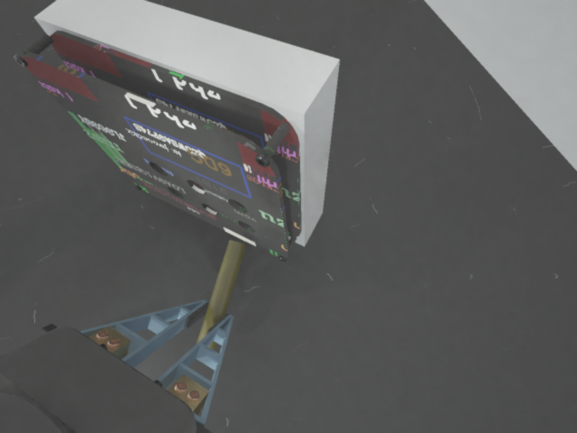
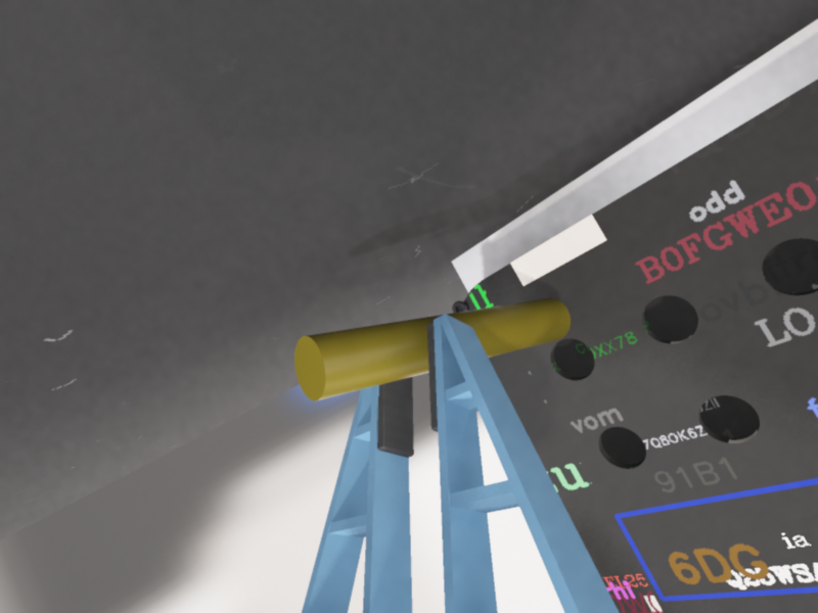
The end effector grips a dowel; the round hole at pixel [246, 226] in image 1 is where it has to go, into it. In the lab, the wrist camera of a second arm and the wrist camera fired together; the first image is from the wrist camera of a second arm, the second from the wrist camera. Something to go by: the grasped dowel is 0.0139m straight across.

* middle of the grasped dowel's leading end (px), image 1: (237, 242)
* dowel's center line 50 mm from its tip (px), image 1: (218, 305)
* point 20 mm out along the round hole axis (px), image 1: (232, 249)
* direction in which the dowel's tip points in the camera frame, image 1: [0.27, -0.94, 0.21]
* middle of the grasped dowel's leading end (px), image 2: (551, 319)
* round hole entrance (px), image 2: (572, 359)
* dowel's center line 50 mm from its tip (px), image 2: (437, 342)
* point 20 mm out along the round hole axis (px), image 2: (552, 379)
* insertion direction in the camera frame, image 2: [0.57, -0.22, 0.79]
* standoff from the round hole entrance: 10 mm
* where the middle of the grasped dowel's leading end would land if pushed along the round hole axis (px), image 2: (561, 312)
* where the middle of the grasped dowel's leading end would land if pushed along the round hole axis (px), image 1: (244, 232)
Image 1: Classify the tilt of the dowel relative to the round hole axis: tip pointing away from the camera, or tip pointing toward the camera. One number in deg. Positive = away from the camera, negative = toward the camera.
-7.6
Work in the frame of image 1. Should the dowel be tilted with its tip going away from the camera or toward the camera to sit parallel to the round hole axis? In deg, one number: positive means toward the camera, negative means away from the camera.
-7.6
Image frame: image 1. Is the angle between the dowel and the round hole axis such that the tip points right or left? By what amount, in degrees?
left, 14.8°
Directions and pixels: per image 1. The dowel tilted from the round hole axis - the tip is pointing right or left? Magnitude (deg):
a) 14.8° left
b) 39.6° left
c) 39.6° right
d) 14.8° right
a
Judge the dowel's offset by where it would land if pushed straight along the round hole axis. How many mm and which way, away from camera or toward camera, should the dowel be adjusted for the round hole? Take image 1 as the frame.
17 mm toward the camera.
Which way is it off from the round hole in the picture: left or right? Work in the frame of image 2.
Left
